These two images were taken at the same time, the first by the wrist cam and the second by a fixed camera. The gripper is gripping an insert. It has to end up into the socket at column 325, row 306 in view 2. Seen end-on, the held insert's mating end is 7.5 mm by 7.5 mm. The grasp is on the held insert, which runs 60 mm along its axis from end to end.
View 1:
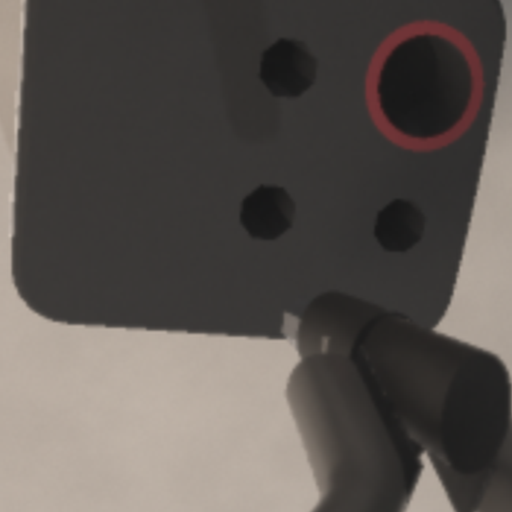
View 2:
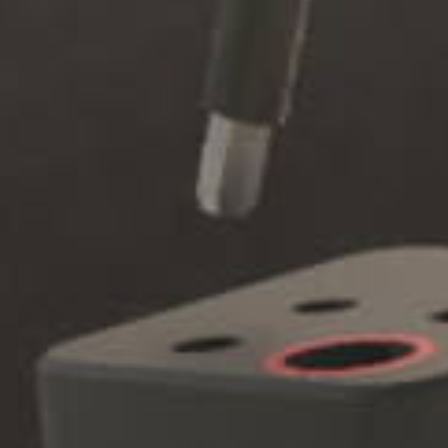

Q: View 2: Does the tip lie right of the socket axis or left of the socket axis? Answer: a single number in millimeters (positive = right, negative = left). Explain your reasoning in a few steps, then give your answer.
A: Tip at (224, 208), socket at (325, 306)
Gap along the axis ≈ 13.4 mm
Pushed straight in, it lands at (233, 309)
Its miss has a component of 91.9 px left
Scale that way ≈ 7.78 px/mm
Offset = 91.9 / 7.78 = 11.8 mm
So: -11.8
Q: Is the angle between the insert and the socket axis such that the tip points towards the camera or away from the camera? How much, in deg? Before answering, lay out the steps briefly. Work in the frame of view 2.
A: If it were straight, the insert would be seen about 81° from end-on
It's seen about 71° from end-on
Its rear end leans 81 - 71 = 10° towards the camera, so its tip points away from the camera
So: 10° away
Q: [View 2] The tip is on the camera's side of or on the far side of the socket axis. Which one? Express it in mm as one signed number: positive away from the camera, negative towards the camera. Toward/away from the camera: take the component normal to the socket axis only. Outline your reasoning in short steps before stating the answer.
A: View 2: tip at (224, 208), socket at (325, 306)
View 1: tip at (305, 322), socket at (267, 212)
Let g be the gap along the axis, d the offset away from view 2's camera, and s the offset to the right in view 2
s ≈ -11.8 mm
In view 2 it looks 14.0 mm out along the axis: 0.98 g + 0.19 d = 14.0
In view 1 it looks -4.3 mm across the axis (right is positive): -1.0 d = -4.3
Solving: g = 13.5 mm, d = 4.3 mm
So: 4.3
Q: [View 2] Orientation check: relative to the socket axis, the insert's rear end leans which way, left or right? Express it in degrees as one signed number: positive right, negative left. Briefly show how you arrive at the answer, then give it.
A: Tip at (224, 208)
20 mm back along its center line: (252, 63)
If it were straight, that would be at (211, 56)
The difference has a component of 40.8 px right
At about 7.83 px/mm, that's 40.8 / 7.83 = 5.2 mm
Its rear end leans asin(5.2 / 20) = 15° that way, so its tip points left
So: 15
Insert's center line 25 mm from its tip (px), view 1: (357, 349)
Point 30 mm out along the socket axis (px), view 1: (321, 293)
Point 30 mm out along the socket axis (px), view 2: (305, 77)
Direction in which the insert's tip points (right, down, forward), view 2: [-0.21, 0.96, 0.19]
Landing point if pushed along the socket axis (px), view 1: (283, 285)
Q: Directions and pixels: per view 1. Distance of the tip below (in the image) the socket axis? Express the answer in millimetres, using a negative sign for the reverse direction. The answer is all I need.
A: 11.8
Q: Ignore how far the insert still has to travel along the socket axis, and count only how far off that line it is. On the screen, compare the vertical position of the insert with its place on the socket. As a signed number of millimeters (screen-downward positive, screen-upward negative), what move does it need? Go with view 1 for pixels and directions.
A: -11.8 mm
